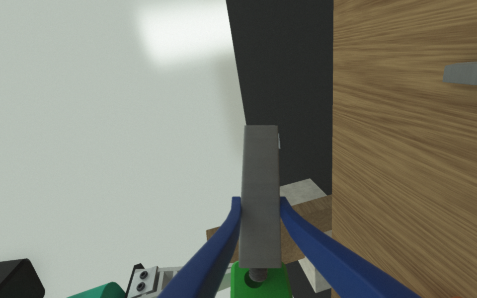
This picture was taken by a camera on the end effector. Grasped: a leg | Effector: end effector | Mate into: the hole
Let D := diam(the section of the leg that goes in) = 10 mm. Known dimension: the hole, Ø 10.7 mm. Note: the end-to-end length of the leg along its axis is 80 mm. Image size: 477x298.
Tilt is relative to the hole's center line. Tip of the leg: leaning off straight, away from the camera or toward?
Toward
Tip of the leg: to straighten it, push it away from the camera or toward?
Away
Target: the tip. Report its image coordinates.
(258,275)
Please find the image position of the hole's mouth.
(253,278)
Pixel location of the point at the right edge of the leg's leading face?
(267,276)
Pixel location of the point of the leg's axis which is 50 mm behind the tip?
(259,185)
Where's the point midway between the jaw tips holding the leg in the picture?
(258,201)
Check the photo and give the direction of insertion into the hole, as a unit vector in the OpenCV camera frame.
[0.03, 0.90, 0.44]
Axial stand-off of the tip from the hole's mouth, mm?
1.6 mm
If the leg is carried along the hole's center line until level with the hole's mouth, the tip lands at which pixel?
(258,277)
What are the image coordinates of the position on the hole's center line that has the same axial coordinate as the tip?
(253,276)
